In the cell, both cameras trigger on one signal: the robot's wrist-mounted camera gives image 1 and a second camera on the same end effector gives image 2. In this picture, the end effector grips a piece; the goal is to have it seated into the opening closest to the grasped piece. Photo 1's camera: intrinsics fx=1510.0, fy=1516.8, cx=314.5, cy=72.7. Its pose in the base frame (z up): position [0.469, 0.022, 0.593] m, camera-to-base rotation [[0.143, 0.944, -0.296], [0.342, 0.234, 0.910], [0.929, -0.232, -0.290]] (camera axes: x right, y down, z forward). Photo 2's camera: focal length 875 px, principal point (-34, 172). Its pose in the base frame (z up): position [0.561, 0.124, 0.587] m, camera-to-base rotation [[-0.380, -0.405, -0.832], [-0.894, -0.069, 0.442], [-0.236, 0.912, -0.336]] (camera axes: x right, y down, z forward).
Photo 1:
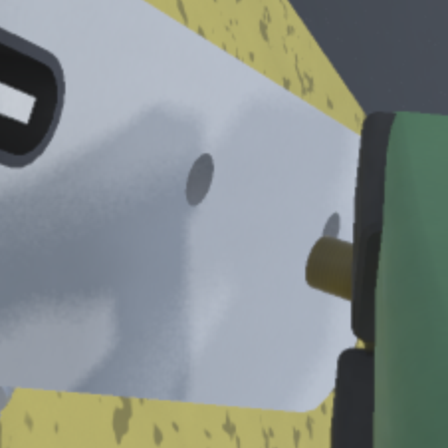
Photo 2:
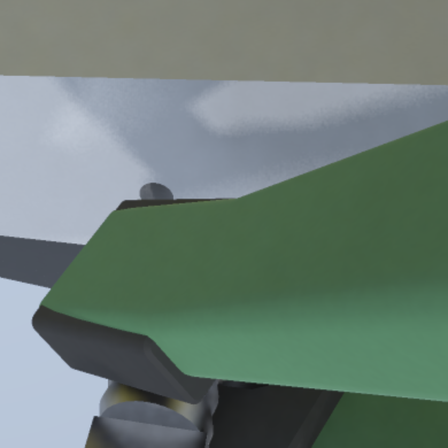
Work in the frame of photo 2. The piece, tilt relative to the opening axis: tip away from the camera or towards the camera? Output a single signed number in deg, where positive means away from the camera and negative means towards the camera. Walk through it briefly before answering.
If it were straight, the piece would be seen about 47° from end-on
It's seen about 44° from end-on
Its back end leans 47 - 44 = 3° towards the camera, so its tip points away from the camera
Final answer: 3

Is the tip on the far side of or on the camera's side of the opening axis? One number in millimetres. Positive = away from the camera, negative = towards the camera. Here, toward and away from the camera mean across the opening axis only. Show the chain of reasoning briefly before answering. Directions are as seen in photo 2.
Photo 2: tip at (190, 263), opening at (156, 196)
Photo 1: tip at (318, 260), opening at (199, 179)
Let g be the gap along the axis, d the offset away from photo 2's camera, and s the offset to the right in photo 2
s ≈ 7.7 mm
In photo 2 it looks 7.2 mm out along the axis: 0.69 g + 0.73 d - 0.03 s = 7.2
In photo 1 it looks 3.9 mm across the axis (down is positive): -0.93 d - 0.36 s = 3.9
Solving: g = 18.4 mm, d = -7.2 mm
Final answer: -7.2

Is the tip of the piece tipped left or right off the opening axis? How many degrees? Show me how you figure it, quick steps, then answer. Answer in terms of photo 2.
Tip at (190, 263)
20 mm back along its center line: (164, 376)
If it were straight, that would be at (156, 378)
The difference has a component of 7.2 px right
At about 8.6 px/mm, that's 7.2 / 8.6 = 0.8 mm
Its back end leans asin(0.8 / 20) = 2° that way, so its tip points left
Final answer: 2° left
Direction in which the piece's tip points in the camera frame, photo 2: [0.34, -0.61, 0.72]
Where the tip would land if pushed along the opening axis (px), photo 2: (216, 178)
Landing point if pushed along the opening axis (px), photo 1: (143, 207)
